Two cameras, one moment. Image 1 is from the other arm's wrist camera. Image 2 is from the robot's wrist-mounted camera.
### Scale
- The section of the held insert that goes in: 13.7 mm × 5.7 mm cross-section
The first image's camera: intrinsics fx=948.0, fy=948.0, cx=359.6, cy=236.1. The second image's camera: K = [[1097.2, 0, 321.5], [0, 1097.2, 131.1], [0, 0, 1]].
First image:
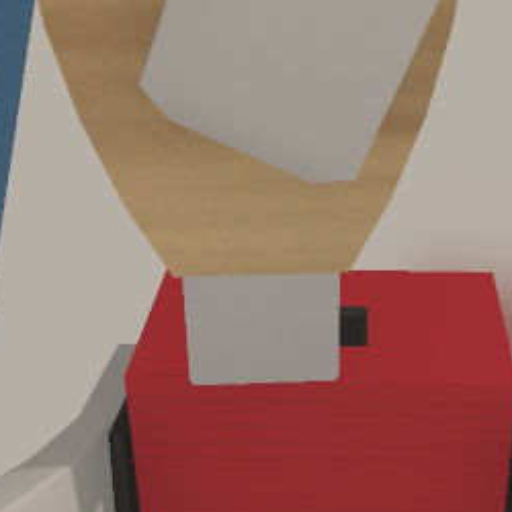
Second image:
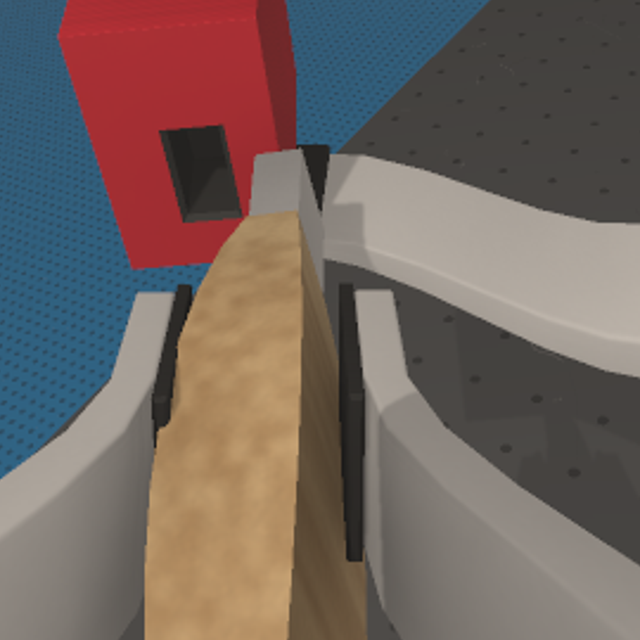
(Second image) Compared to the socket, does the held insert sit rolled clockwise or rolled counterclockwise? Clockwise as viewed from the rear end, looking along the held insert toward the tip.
counterclockwise
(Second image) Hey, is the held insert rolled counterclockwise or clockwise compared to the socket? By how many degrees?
6 degrees counterclockwise
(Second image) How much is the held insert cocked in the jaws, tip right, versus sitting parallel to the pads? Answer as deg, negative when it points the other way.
2
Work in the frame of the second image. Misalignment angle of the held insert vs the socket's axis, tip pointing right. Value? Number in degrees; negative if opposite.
2
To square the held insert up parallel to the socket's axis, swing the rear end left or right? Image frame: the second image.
right
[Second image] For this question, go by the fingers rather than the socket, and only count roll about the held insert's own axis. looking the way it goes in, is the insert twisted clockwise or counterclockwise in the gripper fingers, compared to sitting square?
counterclockwise
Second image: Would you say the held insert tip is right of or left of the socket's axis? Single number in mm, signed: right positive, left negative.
10.9
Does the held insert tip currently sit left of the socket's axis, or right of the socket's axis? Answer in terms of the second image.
right
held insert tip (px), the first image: (265, 367)
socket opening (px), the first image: (293, 324)
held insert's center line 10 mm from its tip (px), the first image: (262, 273)
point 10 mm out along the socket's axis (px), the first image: (291, 240)
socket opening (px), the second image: (202, 175)
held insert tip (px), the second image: (290, 190)
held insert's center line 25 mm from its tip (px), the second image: (281, 356)
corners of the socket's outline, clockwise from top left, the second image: (166, 134), (218, 129), (236, 214), (187, 218)
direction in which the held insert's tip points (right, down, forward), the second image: [0.02, -0.66, 0.75]
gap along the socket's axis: 2.0 mm
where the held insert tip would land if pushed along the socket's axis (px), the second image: (290, 179)
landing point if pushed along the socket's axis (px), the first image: (266, 384)
